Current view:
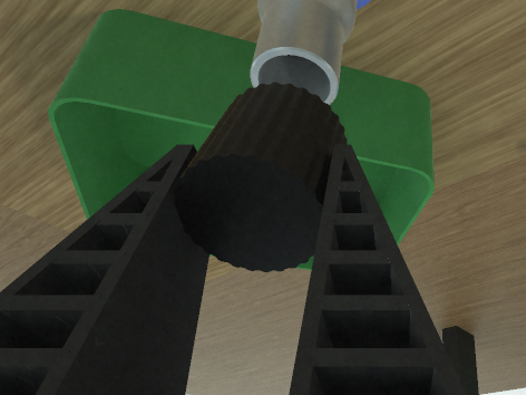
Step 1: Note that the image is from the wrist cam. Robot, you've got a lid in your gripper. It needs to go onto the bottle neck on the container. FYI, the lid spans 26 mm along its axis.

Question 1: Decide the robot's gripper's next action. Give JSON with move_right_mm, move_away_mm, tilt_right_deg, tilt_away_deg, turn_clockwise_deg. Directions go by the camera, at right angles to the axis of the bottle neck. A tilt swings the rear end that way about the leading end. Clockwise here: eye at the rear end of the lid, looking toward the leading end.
{"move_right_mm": -0.3, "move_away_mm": 3.6, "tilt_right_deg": 8, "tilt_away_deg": 16, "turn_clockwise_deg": 0}
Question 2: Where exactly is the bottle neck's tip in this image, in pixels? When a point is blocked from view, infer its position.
[294, 84]
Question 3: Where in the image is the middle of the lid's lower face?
[286, 140]
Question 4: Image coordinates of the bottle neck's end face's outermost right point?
[335, 93]
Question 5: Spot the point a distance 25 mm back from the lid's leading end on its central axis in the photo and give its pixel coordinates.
[253, 215]
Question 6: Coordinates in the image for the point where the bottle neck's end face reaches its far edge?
[289, 112]
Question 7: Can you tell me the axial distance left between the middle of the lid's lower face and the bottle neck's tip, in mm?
20.8 mm
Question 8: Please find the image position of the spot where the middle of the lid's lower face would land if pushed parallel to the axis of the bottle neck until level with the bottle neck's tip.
[297, 73]
